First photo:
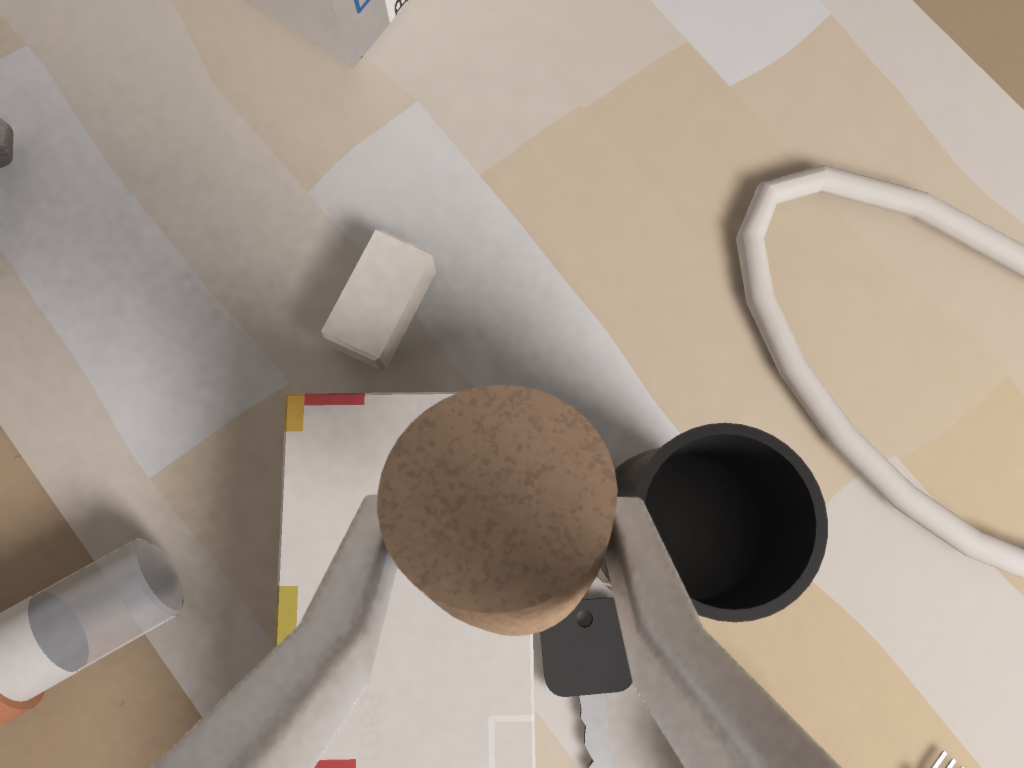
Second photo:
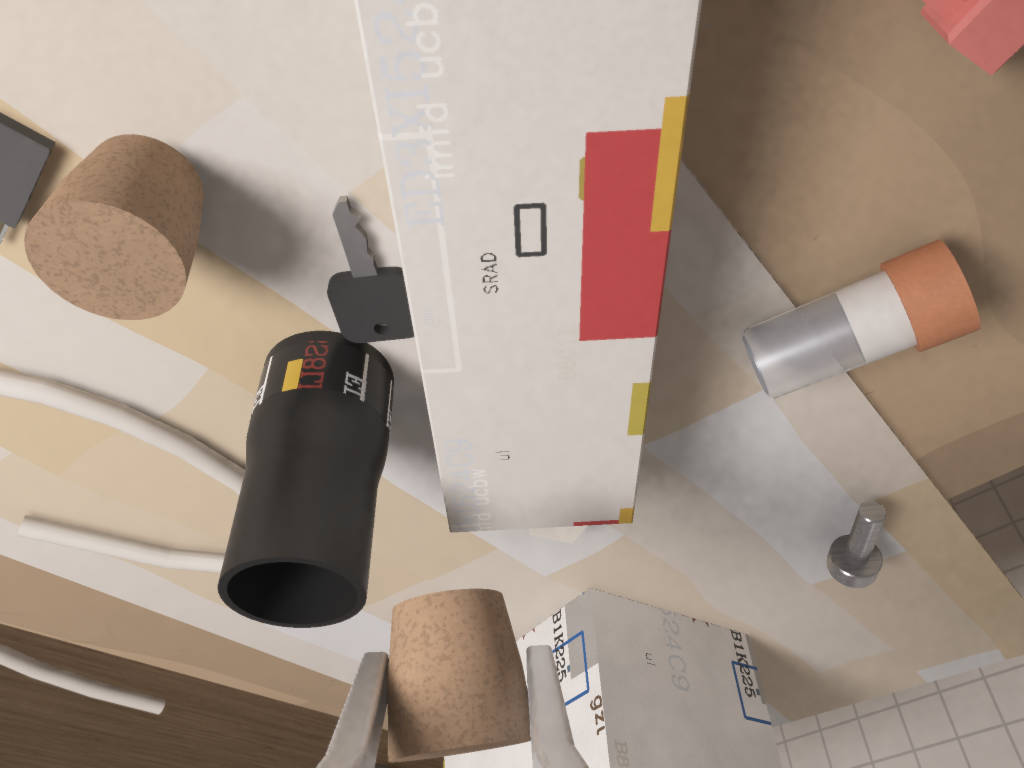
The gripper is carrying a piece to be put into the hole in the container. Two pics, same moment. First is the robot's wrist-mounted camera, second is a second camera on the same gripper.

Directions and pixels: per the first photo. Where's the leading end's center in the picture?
(516, 557)
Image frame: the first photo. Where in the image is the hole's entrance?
(730, 520)
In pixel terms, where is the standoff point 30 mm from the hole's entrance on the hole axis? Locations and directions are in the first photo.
(797, 509)
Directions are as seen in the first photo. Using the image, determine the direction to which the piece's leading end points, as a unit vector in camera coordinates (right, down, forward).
[0.08, 0.46, 0.88]
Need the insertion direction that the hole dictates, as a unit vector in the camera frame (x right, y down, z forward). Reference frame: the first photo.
[-0.02, 0.20, 0.98]
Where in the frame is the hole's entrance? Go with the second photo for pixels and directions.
(293, 594)
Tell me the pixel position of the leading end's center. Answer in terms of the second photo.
(448, 603)
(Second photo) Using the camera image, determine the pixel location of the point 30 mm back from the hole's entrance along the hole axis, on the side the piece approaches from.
(269, 735)
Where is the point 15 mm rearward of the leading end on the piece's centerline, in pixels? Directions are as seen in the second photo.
(456, 678)
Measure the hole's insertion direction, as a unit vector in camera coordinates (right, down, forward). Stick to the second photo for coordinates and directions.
[-0.04, -0.74, 0.68]
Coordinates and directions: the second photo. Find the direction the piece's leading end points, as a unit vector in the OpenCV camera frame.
[-0.14, -0.89, 0.44]
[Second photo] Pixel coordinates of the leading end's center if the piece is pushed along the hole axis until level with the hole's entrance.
(448, 574)
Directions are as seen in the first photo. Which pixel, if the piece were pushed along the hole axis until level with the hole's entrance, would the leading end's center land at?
(515, 557)
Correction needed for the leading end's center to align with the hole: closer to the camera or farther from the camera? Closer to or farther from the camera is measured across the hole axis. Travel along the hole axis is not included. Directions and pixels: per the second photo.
farther
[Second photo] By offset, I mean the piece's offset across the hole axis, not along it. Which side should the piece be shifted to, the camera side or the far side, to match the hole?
The far side, 13 mm.
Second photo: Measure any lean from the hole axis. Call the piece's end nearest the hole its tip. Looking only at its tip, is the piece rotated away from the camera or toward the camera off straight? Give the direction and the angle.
Toward the camera, 15°
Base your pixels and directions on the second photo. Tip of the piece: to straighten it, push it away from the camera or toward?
Away
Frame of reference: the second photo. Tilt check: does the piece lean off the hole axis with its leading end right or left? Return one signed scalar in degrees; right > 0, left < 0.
-9
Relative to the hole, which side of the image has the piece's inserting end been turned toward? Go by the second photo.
Left
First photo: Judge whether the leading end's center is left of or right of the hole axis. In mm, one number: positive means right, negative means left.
-35
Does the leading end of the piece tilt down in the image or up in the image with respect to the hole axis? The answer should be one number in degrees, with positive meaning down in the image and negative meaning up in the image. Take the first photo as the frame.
16
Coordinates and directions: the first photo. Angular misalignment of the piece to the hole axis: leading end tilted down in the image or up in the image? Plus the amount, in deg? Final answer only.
16 degrees down
